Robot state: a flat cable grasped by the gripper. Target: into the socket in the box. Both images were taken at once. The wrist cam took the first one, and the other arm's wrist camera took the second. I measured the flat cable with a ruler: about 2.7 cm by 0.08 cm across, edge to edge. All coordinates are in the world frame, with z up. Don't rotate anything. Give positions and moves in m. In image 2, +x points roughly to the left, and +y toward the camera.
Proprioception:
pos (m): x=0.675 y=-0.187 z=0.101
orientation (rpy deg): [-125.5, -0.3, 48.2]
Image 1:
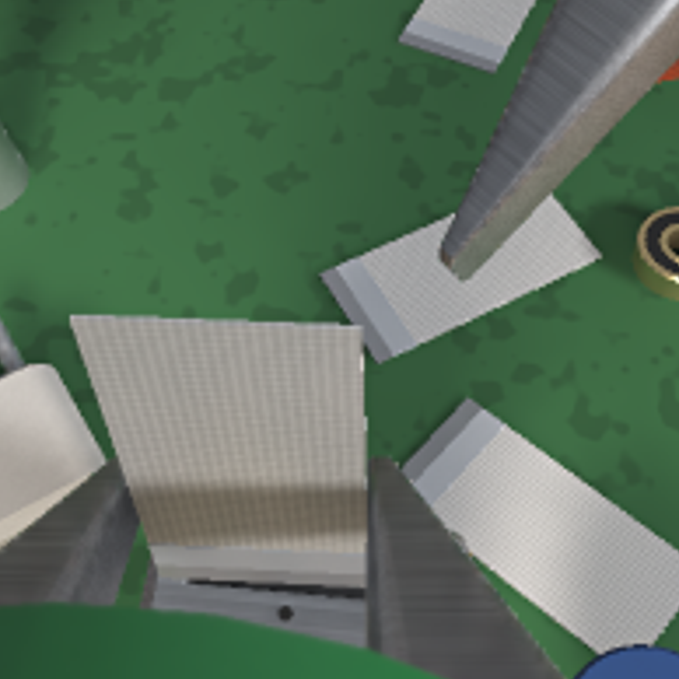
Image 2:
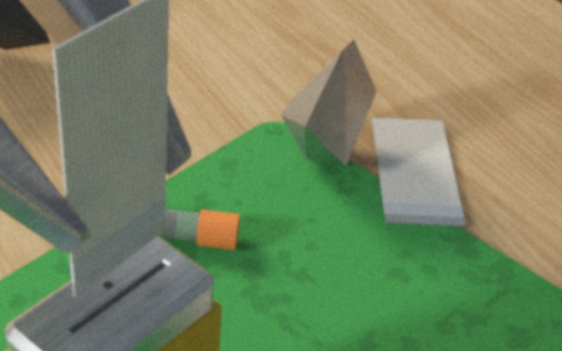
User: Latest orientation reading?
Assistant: [-125.5, -0.3, 48.2]
